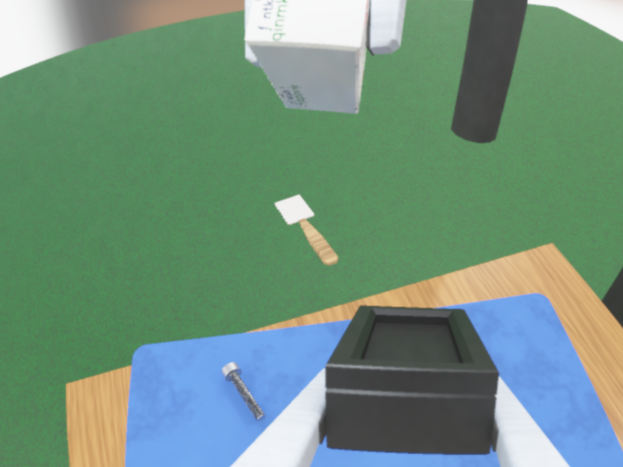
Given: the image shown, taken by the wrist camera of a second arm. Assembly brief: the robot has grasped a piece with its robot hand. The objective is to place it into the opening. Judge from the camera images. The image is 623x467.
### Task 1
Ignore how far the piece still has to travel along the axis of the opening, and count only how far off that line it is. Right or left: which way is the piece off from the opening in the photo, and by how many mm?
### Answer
Left, 30.3 mm

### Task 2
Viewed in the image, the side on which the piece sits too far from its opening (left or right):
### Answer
Left

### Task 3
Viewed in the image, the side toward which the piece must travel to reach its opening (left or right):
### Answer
Right

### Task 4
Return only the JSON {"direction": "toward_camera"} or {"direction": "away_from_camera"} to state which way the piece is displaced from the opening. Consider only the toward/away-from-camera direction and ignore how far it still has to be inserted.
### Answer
{"direction": "toward_camera"}

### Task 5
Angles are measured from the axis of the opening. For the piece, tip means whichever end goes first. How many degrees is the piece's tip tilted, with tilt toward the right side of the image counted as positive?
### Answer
-4.3°

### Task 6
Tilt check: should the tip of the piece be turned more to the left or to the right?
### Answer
right

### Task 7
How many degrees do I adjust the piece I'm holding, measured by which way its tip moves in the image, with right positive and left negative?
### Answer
4.3°
